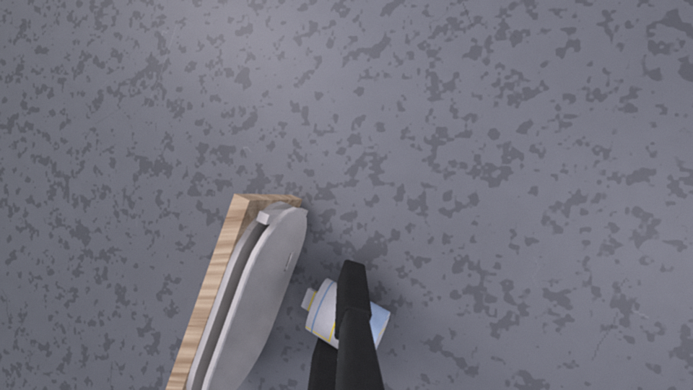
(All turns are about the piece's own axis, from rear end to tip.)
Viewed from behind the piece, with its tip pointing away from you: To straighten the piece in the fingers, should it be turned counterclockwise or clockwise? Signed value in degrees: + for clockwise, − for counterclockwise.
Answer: -8
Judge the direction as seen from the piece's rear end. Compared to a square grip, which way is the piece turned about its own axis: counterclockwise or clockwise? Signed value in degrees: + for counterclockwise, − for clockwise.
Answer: -8
